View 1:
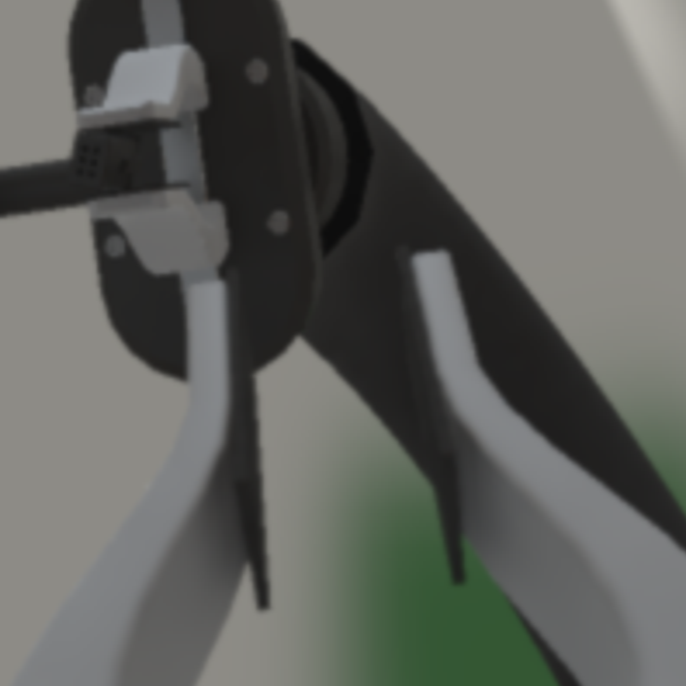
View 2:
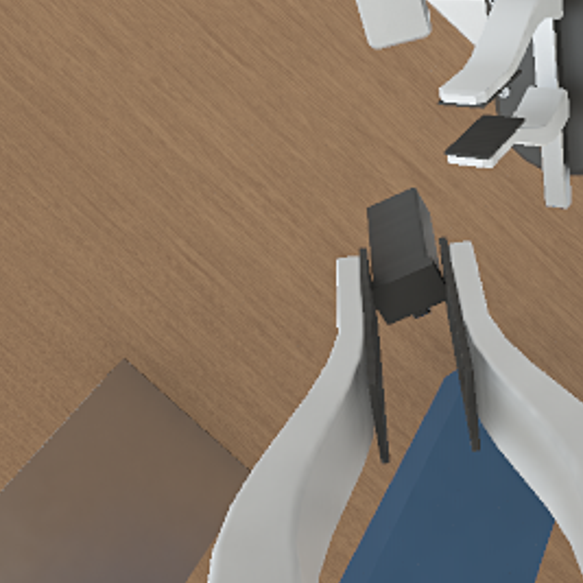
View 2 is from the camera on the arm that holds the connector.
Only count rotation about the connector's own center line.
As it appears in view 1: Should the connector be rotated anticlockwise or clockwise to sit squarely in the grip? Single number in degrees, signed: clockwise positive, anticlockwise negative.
-19.4
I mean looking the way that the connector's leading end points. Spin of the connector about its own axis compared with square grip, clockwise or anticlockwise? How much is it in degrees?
19.4 degrees anticlockwise
